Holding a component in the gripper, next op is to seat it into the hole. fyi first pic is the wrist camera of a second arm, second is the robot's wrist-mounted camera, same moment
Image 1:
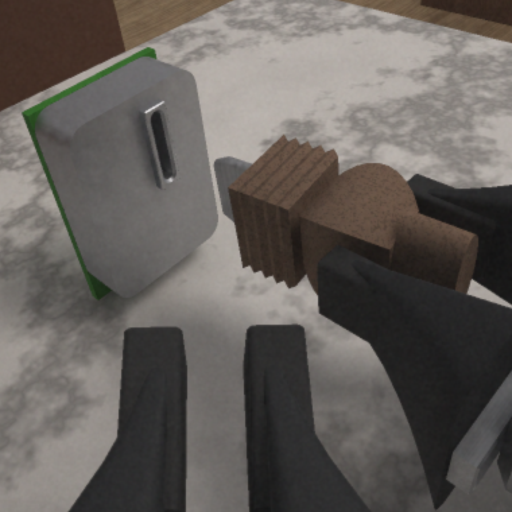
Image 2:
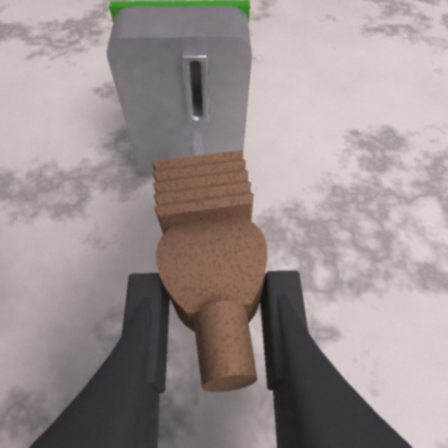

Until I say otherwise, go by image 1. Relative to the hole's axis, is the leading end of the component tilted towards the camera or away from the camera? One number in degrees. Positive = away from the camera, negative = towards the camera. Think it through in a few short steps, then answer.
If it were straight, the component would be seen about 52° from end-on
It's seen about 57° from end-on
Its tail end leans 57 - 52 = 5° away from the camera, so its leading end points towards the camera
So: -5

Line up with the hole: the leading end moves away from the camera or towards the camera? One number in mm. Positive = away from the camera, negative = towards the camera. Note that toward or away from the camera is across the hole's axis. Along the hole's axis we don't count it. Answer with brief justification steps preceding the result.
Image 1: leading end at [221, 187], hole at [163, 147]
Image 2: leading end at [196, 152], hole at [196, 92]
Let g be the gap along the axis, d the offset away from image 1's camera, and s the offset downward in image 1
s ≈ 3.5 mm
In image 1 it looks 23.5 mm out along the axis: 0.72 g + 0.7 d - 0.01 s = 23.5
In image 2 it looks 0.5 mm across the axis (right is positive): 0.7 d - 0.71 s = 0.5
Solving: g = 28.5 mm, d = 4.3 mm
So: -4.3

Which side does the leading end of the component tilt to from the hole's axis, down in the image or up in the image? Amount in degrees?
5° down

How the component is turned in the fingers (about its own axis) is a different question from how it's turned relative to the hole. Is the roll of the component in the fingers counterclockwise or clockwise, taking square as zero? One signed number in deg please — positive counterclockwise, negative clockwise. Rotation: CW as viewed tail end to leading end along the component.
2

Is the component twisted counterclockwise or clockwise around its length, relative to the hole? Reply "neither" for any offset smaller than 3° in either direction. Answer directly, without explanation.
neither
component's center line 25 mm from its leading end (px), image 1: [282, 209]
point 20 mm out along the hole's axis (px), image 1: [201, 166]
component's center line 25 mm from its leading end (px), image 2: [204, 204]
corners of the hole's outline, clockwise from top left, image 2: [188, 63], [200, 63], [203, 118], [192, 118]
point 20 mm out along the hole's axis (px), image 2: [196, 126]
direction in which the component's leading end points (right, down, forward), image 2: [-0.14, -0.83, 0.53]
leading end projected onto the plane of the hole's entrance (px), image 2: [197, 102]
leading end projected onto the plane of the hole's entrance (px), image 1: [166, 159]
